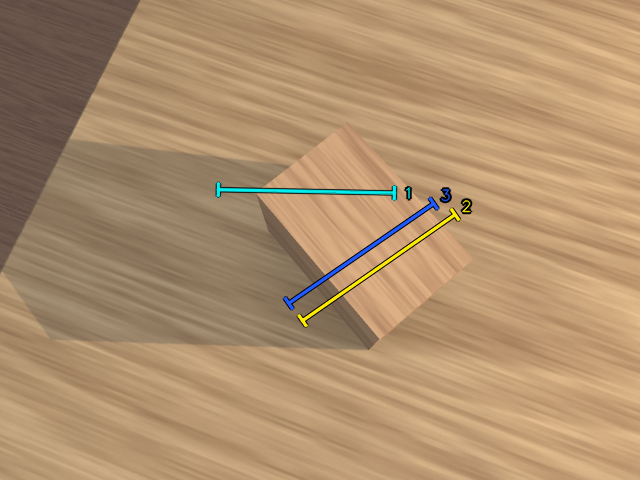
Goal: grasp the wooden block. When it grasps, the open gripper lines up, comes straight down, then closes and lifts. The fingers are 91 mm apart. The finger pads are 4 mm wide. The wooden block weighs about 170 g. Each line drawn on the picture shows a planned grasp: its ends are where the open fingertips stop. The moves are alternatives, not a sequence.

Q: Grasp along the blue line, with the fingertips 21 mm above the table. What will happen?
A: It's held firmly, and lifts cleanly.

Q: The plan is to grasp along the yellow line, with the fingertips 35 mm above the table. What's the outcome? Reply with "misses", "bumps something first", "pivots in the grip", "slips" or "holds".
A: holds
